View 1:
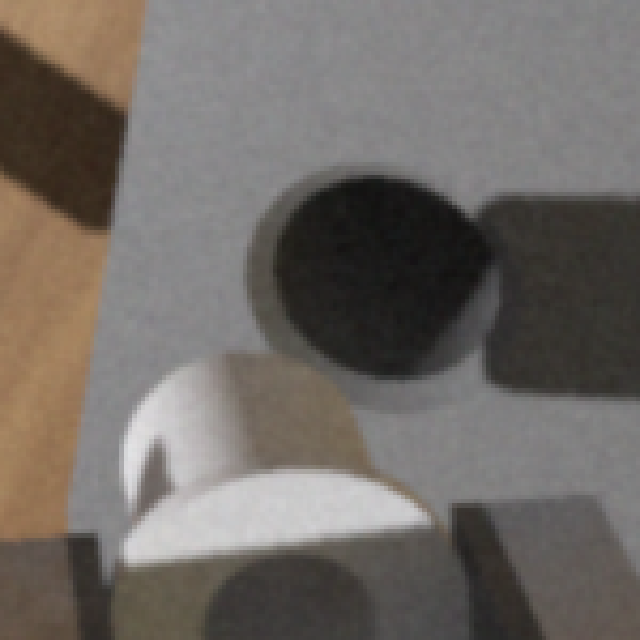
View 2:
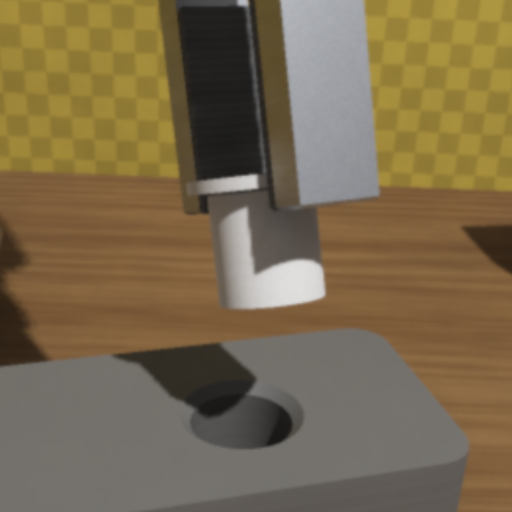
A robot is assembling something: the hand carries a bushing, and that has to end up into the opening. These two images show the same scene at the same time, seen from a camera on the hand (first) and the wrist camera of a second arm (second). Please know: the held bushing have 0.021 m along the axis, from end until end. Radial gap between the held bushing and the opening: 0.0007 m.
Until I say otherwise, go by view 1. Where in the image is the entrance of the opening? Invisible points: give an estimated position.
[380, 290]
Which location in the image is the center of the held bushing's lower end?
[242, 456]
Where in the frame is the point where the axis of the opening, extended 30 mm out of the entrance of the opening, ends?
[309, 476]
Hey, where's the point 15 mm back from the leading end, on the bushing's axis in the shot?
[275, 578]
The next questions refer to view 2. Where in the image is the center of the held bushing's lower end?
[272, 300]
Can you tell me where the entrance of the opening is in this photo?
[241, 412]
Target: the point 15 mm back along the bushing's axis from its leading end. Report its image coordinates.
[262, 209]
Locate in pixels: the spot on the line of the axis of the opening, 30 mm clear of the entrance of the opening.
[247, 264]
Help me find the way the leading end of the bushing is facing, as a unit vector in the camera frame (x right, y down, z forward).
[0.11, 0.97, 0.20]
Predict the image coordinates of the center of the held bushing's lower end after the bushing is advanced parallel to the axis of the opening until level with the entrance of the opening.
[265, 427]
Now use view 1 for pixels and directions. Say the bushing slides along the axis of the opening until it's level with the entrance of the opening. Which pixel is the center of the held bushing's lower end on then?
[310, 302]
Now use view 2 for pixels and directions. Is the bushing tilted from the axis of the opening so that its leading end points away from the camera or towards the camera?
towards
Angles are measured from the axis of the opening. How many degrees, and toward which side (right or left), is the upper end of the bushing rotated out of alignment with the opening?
9° to the left
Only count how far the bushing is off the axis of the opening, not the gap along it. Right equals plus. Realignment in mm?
-4.4 mm
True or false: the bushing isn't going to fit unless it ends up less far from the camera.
False
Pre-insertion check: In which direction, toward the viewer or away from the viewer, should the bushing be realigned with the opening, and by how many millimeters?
Away from the viewer, 4.3 mm
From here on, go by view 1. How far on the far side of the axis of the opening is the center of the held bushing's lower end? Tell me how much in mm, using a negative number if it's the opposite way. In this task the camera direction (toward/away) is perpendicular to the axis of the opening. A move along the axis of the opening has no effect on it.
3.7
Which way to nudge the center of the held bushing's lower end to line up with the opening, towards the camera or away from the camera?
towards
